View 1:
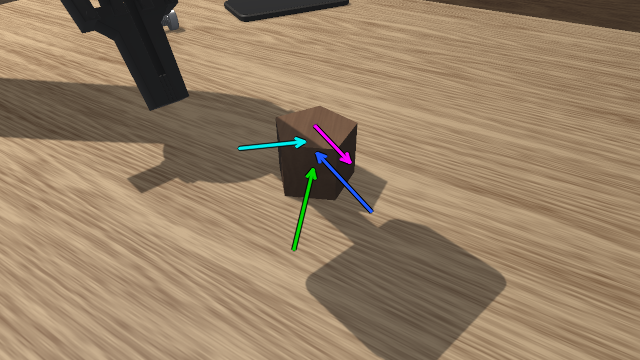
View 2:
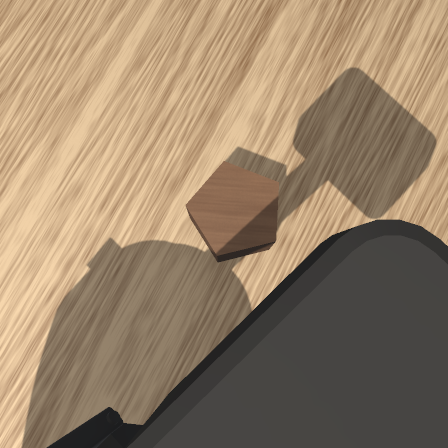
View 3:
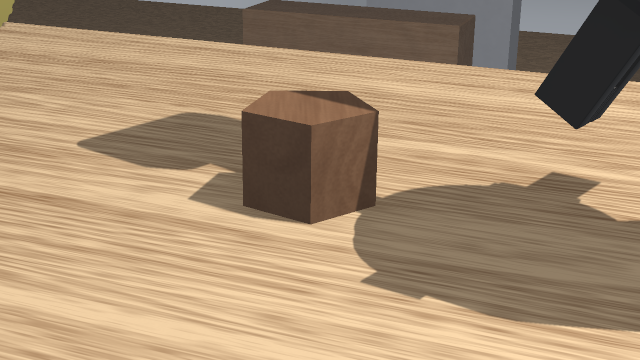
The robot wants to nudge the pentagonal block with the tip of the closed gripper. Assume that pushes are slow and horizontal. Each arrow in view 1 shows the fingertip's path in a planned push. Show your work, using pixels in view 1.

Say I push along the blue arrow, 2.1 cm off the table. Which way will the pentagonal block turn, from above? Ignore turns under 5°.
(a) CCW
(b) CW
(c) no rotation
Center of mass: [314, 153]
Path: [371, 211] to [317, 153]
Looking along the push, its line passes 0.1 cm left of the center of mass.
That leaves almost no lever to turn it.
Answer: c
